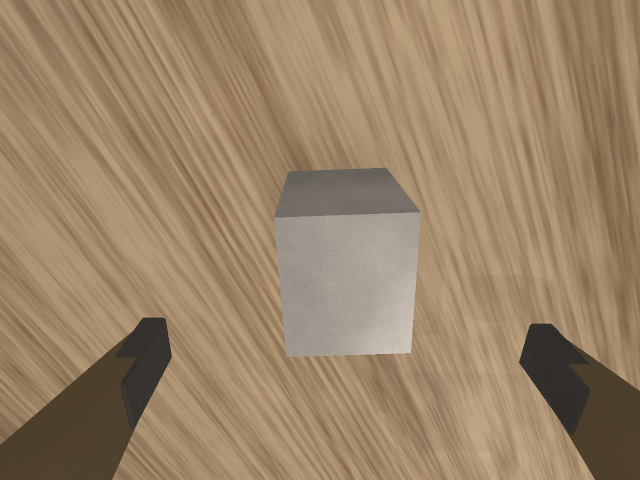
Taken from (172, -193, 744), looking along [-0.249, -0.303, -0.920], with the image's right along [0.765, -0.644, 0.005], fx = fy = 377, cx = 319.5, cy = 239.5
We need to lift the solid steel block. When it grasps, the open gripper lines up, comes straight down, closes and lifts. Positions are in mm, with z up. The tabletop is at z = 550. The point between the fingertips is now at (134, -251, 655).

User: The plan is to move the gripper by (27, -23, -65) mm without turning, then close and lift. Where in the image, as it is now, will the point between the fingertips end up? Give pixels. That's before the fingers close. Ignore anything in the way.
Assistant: (415, 249)

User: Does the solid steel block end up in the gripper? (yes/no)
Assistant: no

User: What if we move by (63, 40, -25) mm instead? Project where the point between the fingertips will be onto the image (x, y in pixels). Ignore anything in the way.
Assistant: (429, 73)

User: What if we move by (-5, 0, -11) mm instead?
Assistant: (331, 328)

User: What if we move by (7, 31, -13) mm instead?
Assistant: (297, 236)

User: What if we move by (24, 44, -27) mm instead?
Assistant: (312, 154)

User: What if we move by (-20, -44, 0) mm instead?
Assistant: (381, 451)

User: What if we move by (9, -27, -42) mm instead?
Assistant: (398, 303)

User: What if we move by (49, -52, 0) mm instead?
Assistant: (583, 362)

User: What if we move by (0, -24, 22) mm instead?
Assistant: (412, 454)
